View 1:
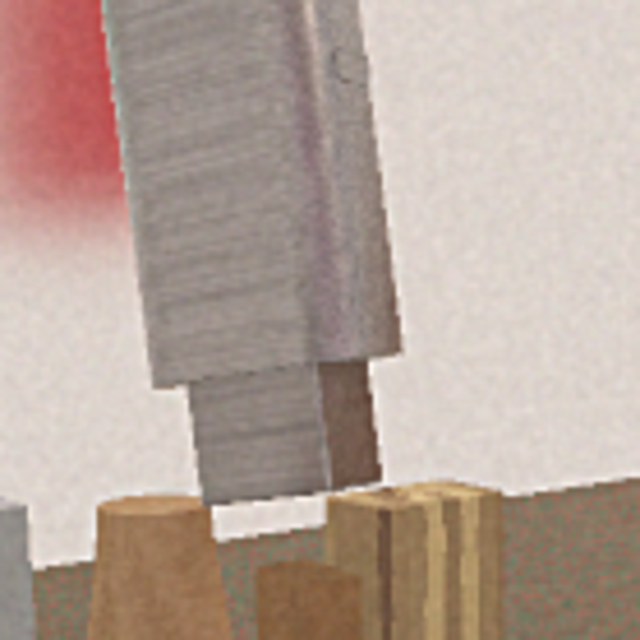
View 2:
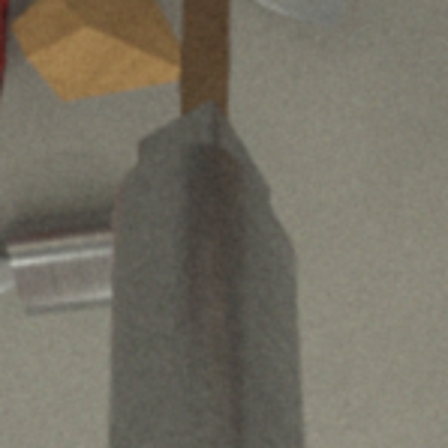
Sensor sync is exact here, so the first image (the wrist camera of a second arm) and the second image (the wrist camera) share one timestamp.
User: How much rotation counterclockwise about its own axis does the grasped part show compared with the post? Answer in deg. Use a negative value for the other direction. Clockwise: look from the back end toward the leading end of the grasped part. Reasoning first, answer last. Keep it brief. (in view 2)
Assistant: Across its leading end, its midline runs from [168, 184] to [245, 145]
Matched to the post, that would run from [161, 165] to [250, 165]
So it's rolled about 30° counterclockwise
Answer: 30
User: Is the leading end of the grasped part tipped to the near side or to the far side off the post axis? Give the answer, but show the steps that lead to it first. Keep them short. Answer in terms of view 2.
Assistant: If it were straight, the grasped part would be seen about 28° from end-on
It's seen about 38° from end-on
Its back end leans 38 - 28 = 10° to the far side, so its leading end points to the near side
Answer: near side
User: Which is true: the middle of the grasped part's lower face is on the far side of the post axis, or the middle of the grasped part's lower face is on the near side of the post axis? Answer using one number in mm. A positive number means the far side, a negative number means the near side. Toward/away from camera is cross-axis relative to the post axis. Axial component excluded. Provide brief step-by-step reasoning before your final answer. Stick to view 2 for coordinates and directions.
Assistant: View 2: leading end at [206, 165], post at [204, 120]
View 1: leading end at [292, 495], post at [306, 570]
Let g be the gap along the axis, d the offset away from view 2's camera, and s the offset to the right in view 2
s ≈ 0.3 mm
In view 2 it looks 4.1 mm out along the axis: 0.45 g + 0.89 d = 4.1
In view 1 it looks 6.2 mm out along the axis: 0.98 g + 0.19 d - 0.1 s = 6.2
Solving: g = 6.1 mm, d = 1.5 mm
Answer: 1.5
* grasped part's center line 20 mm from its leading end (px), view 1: [261, 253]
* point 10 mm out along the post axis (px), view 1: [303, 450]
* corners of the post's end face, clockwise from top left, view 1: [254, 565], [308, 558], [360, 575], [304, 584]
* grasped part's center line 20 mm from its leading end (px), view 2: [208, 305]
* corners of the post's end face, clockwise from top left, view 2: [179, 78], [229, 79], [228, 160], [180, 159]
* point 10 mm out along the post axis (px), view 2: [203, 170]
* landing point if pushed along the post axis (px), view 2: [206, 135]
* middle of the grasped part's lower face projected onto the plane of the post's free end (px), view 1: [294, 567]
